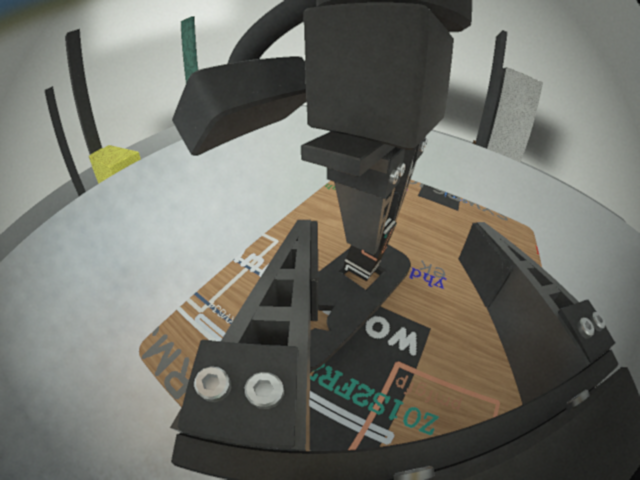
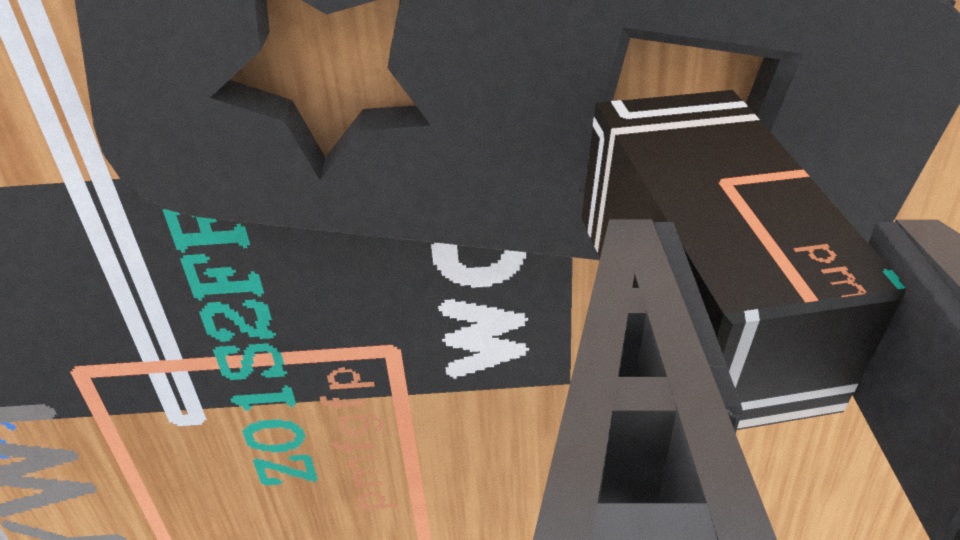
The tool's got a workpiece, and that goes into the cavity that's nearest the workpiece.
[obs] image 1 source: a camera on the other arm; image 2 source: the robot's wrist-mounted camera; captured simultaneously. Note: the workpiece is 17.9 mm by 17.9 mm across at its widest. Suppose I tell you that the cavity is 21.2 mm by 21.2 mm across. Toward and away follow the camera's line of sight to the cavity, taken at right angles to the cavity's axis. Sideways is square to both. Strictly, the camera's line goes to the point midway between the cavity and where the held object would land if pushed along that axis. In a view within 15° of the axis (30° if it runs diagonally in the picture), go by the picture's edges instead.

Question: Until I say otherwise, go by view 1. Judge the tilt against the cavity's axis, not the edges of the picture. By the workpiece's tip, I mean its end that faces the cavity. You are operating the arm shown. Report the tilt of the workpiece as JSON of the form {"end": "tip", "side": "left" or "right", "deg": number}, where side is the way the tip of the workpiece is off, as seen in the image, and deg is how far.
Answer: {"end": "tip", "side": "left", "deg": 8}

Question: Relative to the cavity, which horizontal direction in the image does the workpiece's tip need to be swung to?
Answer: Right

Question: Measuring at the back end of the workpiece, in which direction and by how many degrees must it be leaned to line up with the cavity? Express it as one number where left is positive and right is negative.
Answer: +8°

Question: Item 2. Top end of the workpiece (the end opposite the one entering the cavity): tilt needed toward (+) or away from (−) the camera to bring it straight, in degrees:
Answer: 7°

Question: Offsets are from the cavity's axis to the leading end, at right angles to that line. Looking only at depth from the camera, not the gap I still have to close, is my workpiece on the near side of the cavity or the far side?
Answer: It's on the near side.

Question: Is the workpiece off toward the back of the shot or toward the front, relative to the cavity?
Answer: Toward the front

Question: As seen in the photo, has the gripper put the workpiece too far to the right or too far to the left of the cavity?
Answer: It has put it too far to the left.

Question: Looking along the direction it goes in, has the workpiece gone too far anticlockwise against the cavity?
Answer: Yes
